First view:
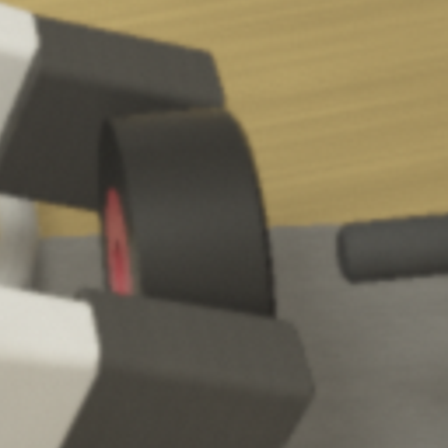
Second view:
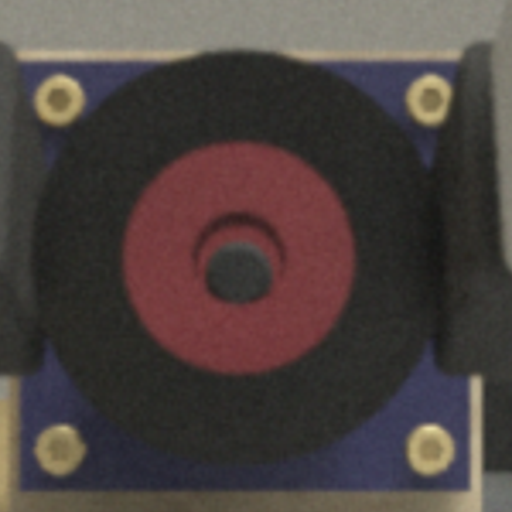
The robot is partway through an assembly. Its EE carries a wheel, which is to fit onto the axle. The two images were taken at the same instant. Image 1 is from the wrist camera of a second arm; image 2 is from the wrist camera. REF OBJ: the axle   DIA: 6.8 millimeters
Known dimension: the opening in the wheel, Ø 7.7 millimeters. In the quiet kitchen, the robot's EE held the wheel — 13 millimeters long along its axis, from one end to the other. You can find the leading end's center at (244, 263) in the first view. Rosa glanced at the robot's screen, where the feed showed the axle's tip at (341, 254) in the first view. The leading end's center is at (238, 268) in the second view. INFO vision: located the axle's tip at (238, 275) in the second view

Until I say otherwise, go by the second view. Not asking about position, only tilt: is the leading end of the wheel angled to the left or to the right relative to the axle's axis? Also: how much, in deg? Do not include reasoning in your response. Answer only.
0 degrees
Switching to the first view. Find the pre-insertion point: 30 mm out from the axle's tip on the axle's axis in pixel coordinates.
(65, 280)
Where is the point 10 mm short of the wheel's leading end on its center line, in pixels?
(152, 272)
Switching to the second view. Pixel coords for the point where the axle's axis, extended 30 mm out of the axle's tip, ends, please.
(238, 252)
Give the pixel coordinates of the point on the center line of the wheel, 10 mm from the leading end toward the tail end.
(238, 260)
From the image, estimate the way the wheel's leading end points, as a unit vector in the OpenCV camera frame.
[0.00, -0.01, 1.00]
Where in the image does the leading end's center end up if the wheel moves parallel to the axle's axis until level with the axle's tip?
(238, 275)
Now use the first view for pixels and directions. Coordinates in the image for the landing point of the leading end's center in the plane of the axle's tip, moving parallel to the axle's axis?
(341, 254)
